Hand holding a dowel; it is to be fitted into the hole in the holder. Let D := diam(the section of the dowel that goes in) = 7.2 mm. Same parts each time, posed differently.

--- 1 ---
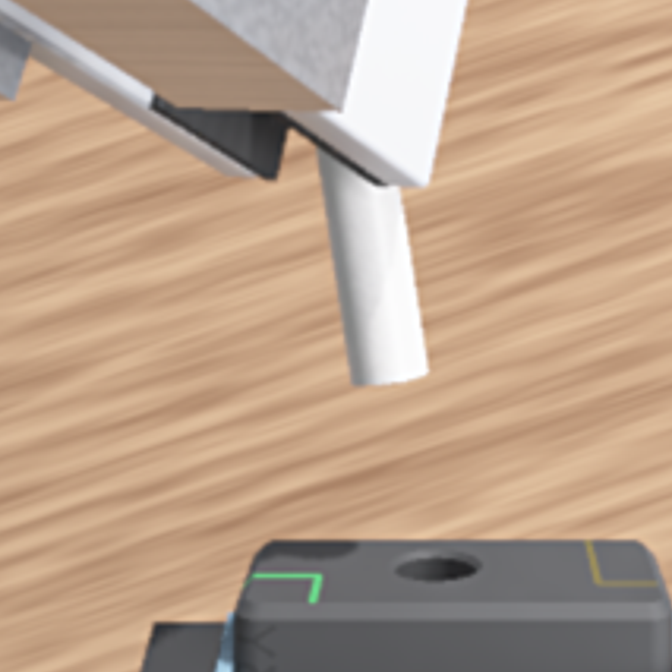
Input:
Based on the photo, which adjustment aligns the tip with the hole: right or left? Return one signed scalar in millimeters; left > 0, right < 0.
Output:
-4
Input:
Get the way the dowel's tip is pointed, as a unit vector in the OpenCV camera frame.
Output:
[0.15, 0.99, -0.07]

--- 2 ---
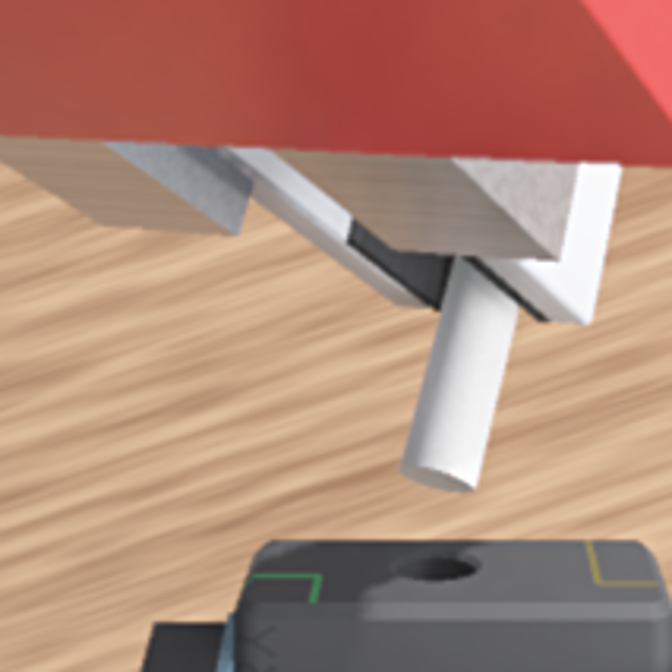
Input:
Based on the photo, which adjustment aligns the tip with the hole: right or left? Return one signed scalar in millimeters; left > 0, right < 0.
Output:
0
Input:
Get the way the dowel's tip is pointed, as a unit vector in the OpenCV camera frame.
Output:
[-0.24, 0.85, -0.47]

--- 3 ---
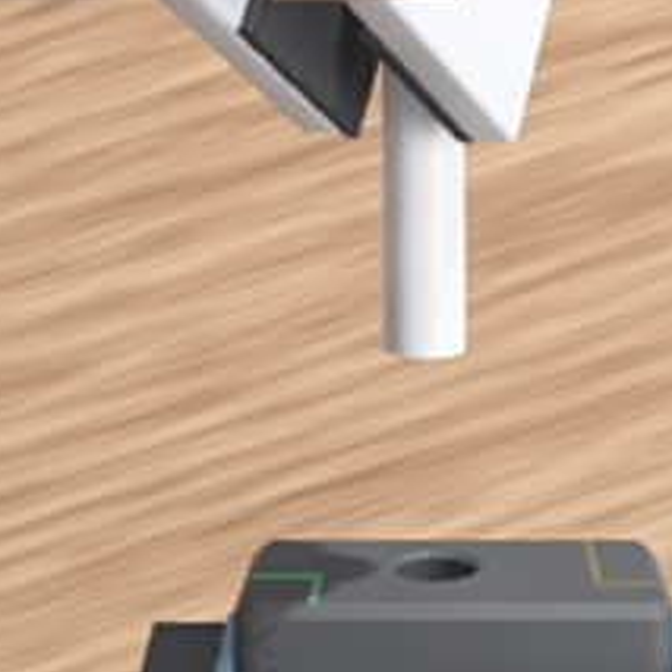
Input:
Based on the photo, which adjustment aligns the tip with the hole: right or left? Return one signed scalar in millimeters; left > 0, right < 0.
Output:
-1
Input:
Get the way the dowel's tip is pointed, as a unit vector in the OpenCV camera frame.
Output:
[0.00, 1.00, 0.02]

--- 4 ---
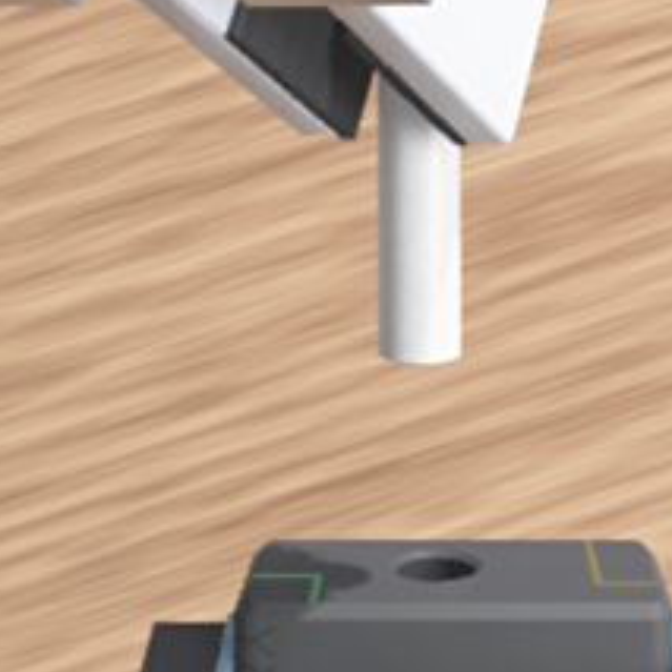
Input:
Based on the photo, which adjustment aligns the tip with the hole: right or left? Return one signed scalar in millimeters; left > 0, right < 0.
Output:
-2
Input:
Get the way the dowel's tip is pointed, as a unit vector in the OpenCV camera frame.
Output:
[0.00, 1.00, 0.02]
